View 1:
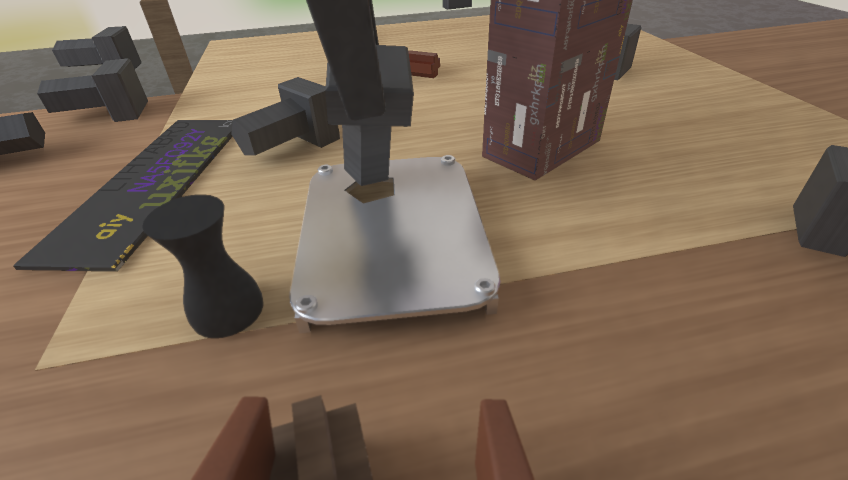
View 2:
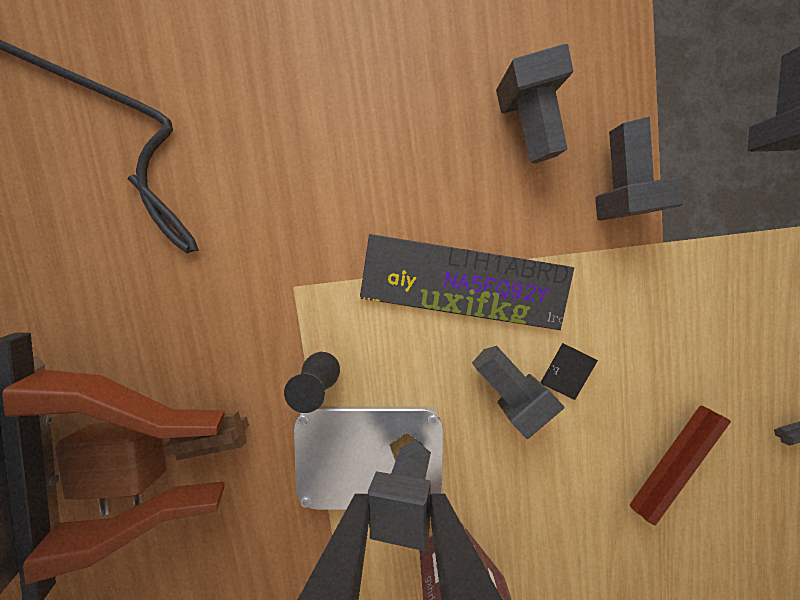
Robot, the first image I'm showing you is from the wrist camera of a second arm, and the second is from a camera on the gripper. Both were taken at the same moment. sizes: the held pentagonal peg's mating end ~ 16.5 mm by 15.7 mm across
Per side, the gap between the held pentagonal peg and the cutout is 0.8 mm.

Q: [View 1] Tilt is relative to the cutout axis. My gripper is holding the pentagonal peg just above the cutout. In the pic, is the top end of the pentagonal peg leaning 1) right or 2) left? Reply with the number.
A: 1
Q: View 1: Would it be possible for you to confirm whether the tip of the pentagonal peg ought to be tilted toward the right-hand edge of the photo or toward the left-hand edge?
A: It ought to be tilted toward the right-hand edge.
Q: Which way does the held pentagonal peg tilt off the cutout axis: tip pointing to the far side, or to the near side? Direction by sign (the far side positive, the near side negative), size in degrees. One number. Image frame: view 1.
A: 14
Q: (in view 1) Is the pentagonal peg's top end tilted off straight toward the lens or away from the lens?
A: Toward the lens, 14 degrees.
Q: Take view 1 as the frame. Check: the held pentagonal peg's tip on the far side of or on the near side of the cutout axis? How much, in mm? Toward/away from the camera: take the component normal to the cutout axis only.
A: 4.7 mm to the far side
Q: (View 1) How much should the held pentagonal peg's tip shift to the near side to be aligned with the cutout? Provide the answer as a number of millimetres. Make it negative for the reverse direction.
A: 4.7
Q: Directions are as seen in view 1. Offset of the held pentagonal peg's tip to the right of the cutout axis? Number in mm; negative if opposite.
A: -0.4
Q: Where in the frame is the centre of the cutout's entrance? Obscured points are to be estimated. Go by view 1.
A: [371, 187]
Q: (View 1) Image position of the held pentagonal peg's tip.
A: [368, 169]
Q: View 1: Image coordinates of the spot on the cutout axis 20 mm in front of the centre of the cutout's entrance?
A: [365, 137]
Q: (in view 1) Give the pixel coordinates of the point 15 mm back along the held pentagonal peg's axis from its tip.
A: [368, 137]
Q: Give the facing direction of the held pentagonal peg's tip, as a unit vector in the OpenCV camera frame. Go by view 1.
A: [-0.10, 0.61, 0.78]
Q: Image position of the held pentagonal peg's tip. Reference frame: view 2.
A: [415, 454]
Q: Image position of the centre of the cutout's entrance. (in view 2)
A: [406, 450]
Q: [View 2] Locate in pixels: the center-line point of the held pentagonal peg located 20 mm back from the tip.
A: [407, 482]
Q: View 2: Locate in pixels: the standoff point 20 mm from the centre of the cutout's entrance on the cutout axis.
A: [407, 474]
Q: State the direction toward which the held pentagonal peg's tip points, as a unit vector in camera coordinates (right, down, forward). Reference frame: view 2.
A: [0.23, -0.22, 0.95]
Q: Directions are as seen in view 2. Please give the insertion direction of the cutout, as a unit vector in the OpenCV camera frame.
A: [0.00, -0.12, 0.99]
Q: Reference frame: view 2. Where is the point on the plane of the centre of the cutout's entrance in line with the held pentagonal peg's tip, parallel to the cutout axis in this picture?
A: [415, 449]
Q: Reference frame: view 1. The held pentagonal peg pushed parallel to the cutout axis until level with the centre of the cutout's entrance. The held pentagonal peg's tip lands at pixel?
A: [369, 181]
